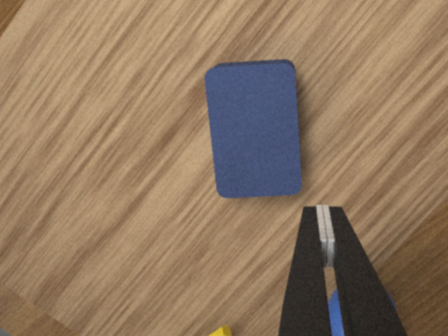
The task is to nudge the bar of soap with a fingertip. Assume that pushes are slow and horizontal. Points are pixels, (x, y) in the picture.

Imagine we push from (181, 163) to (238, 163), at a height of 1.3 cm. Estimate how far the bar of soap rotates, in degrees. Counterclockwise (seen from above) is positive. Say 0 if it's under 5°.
18
